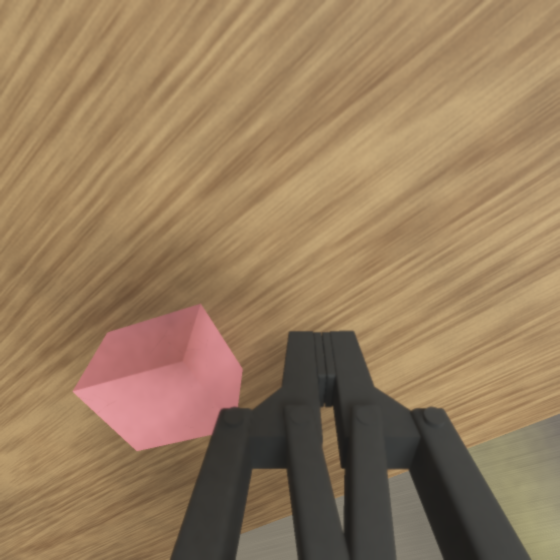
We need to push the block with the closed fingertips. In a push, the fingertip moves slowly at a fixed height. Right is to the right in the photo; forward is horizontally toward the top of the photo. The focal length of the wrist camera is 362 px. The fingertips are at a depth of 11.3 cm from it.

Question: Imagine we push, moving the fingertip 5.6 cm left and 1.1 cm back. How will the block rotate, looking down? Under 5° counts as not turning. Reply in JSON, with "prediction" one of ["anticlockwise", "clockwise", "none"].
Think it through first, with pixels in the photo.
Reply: The push goes from (320, 347) to (149, 369).
In the photo, it goes mostly left.
The center of mass is at (168, 378). Projected to the push's height, it's at (164, 389).
The push's line passes above the center of mass.
Pushing left, above the center of mass, turns it counterclockwise.
Answer: {"prediction": "anticlockwise"}

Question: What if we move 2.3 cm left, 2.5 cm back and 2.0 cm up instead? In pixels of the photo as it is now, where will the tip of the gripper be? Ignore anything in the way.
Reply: (243, 452)

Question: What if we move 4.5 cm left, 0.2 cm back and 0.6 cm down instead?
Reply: (181, 337)
